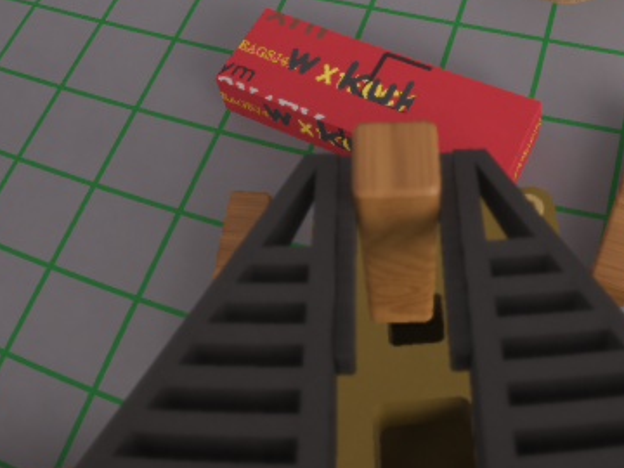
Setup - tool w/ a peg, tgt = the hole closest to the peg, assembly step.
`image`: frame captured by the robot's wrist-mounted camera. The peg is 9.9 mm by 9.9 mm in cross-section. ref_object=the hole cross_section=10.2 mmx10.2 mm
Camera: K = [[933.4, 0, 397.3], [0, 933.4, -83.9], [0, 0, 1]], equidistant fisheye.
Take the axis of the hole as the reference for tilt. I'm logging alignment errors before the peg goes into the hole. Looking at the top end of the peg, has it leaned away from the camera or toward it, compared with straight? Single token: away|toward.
toward

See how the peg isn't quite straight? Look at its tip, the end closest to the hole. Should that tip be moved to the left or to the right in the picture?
Right

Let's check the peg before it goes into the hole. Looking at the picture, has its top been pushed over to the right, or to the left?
Right

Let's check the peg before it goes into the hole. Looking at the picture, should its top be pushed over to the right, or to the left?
Left

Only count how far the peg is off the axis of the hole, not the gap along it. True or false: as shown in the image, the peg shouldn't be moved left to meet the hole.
True

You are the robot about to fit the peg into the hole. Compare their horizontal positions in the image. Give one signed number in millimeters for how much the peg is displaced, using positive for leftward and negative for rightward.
+2 mm

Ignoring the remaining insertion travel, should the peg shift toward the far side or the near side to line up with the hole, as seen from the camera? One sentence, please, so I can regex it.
It should shift toward the far side.

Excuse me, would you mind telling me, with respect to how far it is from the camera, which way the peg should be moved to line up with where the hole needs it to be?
Farther from the camera

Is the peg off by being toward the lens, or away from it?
Toward the lens, 4 mm.
